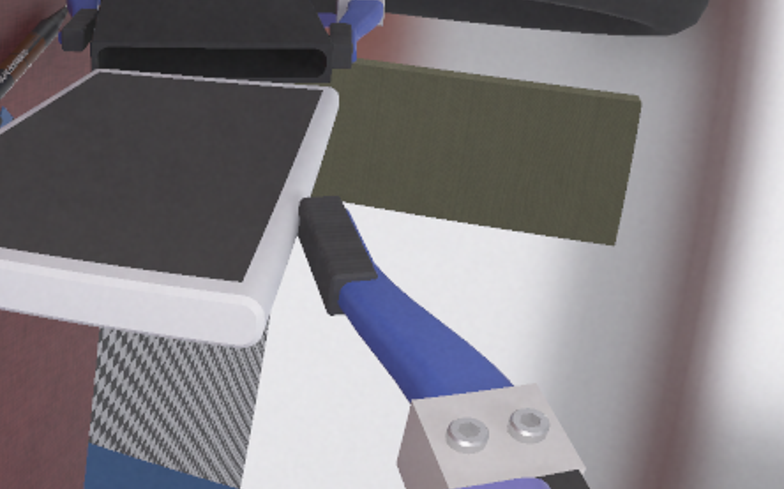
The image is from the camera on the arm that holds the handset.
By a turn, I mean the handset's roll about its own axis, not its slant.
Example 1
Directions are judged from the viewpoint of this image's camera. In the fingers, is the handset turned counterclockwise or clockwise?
Clockwise

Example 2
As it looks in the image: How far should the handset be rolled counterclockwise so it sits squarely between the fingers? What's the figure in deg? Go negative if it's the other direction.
1.9

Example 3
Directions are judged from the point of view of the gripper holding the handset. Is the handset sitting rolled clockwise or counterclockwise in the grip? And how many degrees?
Clockwise, 1.9 degrees
